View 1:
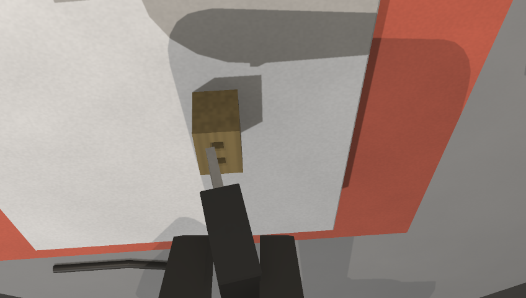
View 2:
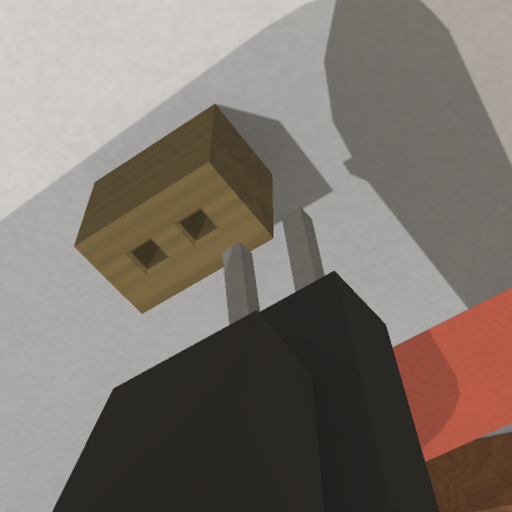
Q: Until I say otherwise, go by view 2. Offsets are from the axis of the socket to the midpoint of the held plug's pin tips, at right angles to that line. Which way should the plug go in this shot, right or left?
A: It should go left.

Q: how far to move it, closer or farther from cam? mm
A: farther, 6.7 mm

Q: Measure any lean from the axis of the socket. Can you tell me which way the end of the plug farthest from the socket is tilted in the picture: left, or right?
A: Right

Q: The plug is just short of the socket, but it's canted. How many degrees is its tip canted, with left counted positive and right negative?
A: +7°

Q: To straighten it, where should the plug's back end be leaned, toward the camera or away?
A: It should be leaned toward the camera.

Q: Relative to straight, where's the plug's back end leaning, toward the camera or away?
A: It's leaning away from the camera.
